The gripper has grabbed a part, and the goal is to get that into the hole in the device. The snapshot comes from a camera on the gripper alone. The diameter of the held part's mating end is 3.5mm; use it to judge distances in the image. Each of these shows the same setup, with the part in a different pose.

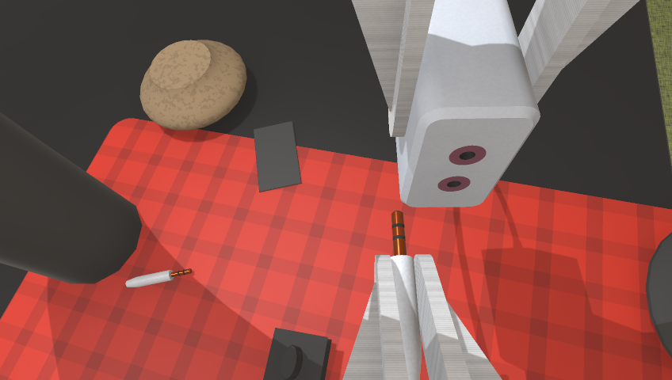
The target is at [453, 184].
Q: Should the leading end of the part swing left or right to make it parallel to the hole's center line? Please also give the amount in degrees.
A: 0 degrees
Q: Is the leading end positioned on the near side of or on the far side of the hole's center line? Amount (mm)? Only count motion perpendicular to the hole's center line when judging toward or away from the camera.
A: 4.7 mm to the far side
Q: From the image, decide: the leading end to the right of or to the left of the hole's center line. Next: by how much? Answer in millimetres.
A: 16.3 mm left

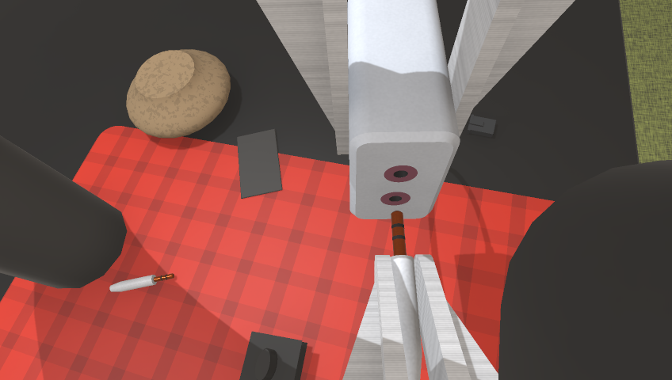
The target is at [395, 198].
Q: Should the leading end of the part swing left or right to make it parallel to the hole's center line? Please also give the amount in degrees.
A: 0 degrees
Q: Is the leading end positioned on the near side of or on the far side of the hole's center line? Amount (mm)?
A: 0.1 mm to the near side
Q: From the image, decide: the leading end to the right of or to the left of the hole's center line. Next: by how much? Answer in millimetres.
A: 0.1 mm right

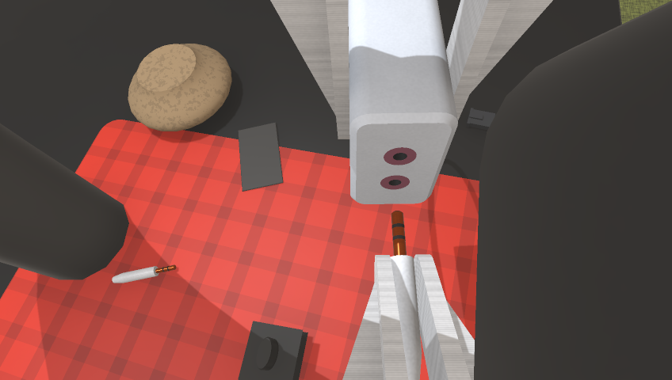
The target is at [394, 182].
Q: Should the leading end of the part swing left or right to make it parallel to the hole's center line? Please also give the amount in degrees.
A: 0 degrees
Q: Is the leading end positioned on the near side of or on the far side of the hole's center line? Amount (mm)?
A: 0.0 mm
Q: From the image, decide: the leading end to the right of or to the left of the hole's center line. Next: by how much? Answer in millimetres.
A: 0.0 mm

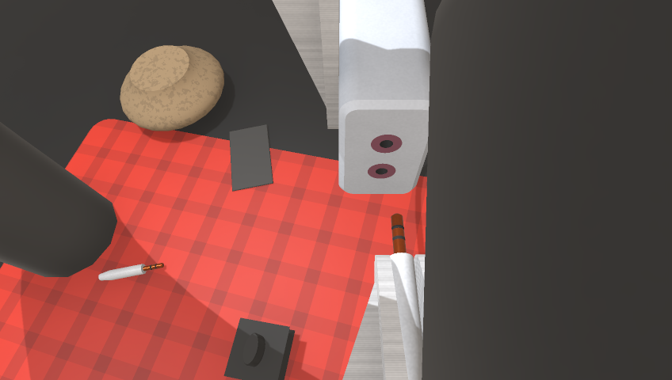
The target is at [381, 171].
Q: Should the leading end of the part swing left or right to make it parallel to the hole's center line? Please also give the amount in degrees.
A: 1 degree right
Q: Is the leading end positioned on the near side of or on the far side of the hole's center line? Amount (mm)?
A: 0.6 mm to the far side
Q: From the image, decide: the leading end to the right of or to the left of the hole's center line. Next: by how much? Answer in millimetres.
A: 3.7 mm right

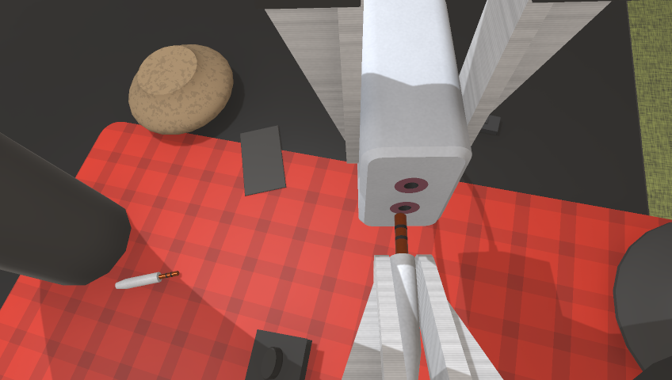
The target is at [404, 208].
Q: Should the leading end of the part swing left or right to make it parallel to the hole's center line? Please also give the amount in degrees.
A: 1 degree left
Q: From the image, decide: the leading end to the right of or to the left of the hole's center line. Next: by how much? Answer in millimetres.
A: 1.4 mm left

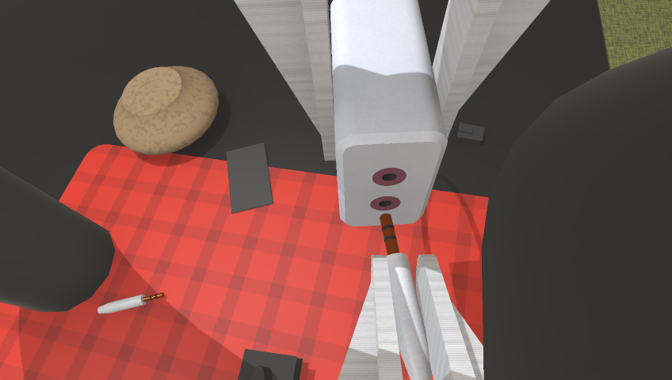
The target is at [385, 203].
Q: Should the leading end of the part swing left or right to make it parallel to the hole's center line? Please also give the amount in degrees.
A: 6 degrees right
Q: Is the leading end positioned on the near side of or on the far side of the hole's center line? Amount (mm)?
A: 3.3 mm to the far side
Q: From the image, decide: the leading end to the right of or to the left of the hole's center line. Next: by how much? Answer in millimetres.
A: 0.4 mm left

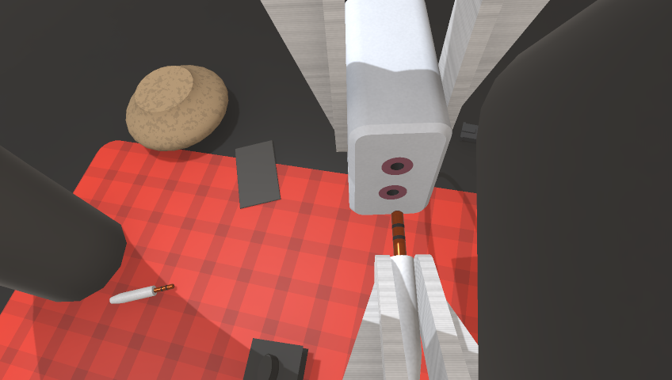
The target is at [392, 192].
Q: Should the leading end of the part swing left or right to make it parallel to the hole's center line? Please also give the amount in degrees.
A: 2 degrees left
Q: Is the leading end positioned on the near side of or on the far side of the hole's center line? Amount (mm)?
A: 3.7 mm to the near side
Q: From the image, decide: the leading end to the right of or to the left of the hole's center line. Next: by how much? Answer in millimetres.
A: 0.7 mm right

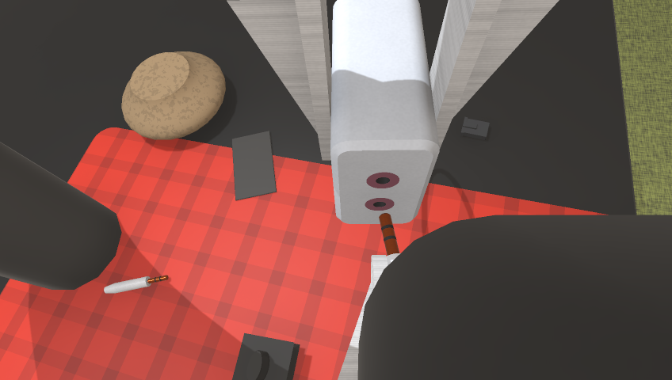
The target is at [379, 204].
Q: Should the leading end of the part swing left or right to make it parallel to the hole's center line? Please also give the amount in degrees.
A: 8 degrees right
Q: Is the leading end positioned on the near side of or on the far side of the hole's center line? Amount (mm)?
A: 0.1 mm to the near side
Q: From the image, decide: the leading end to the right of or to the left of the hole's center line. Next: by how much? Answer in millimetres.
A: 1.2 mm right
